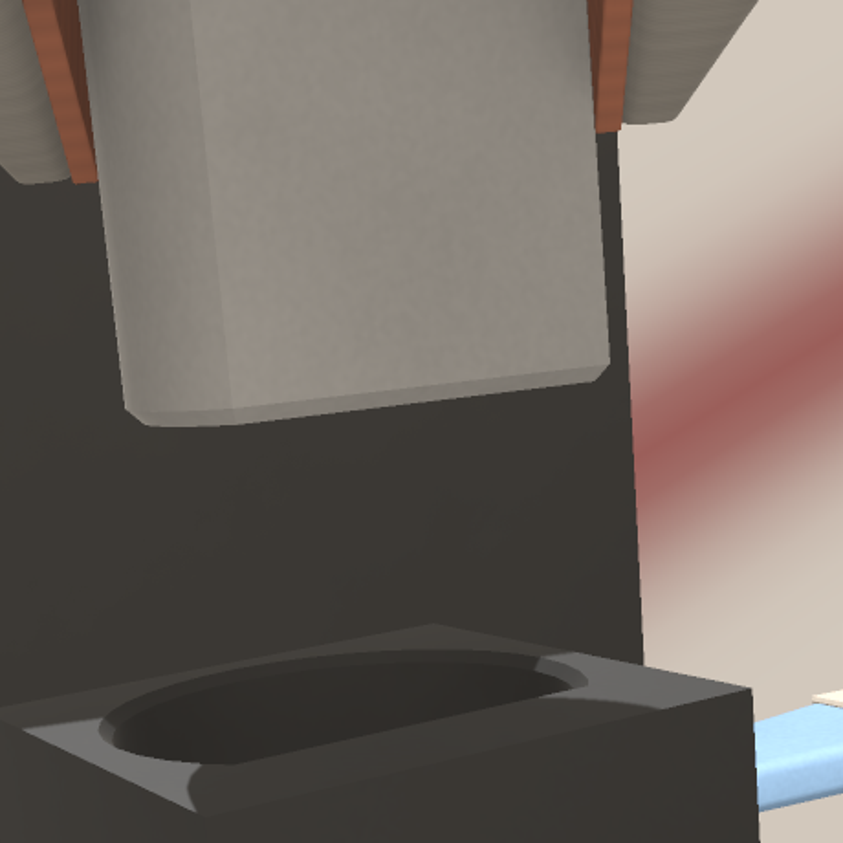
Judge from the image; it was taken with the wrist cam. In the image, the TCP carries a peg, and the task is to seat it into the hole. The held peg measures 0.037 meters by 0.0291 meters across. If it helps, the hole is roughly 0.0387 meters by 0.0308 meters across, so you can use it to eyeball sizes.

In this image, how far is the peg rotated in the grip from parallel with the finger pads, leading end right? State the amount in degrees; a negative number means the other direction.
0

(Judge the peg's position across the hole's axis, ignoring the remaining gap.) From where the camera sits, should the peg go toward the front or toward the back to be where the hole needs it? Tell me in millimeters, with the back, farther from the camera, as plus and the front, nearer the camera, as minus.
+7 mm

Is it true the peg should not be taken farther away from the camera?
No

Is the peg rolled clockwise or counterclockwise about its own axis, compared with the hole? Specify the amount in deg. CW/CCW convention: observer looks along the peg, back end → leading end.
clockwise, 5 degrees

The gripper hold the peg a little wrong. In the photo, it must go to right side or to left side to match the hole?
Left side

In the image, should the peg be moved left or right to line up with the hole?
Left

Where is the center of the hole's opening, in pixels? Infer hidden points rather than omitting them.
(343, 700)

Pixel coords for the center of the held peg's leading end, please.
(368, 400)

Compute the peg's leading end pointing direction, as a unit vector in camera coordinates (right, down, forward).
[0.09, 0.98, 0.19]

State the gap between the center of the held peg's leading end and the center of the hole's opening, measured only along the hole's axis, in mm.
25 mm

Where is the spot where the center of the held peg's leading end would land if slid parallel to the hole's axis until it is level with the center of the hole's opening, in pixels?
(396, 714)

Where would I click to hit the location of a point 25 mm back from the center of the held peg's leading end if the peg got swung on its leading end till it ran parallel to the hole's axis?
(337, 61)

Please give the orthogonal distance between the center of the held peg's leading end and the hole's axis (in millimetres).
8 mm
